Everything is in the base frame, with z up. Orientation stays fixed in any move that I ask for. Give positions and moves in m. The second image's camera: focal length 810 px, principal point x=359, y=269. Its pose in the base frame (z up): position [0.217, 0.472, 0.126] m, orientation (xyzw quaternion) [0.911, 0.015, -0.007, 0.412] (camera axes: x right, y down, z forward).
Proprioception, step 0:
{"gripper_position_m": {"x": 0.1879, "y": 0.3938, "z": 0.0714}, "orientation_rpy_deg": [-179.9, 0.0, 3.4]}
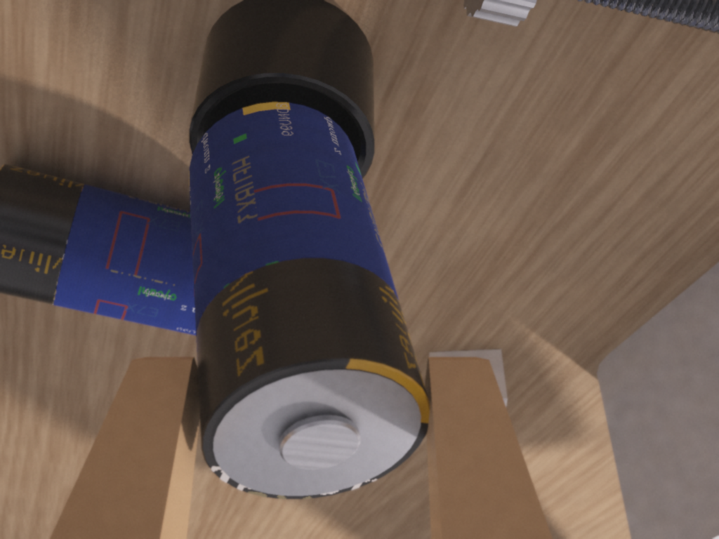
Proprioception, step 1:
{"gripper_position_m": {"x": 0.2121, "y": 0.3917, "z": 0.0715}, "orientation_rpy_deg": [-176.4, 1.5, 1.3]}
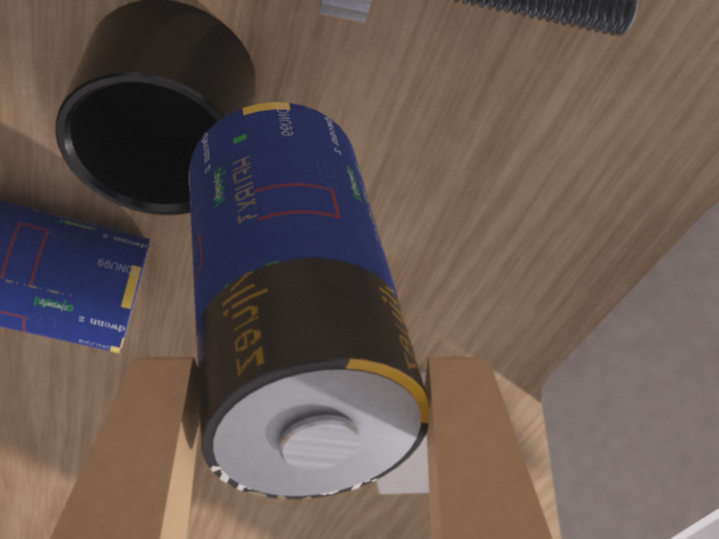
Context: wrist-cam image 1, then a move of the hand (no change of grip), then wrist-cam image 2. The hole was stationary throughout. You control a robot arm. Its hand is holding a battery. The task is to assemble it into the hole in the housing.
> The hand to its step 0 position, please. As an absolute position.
{"x": 0.1879, "y": 0.3938, "z": 0.0714}
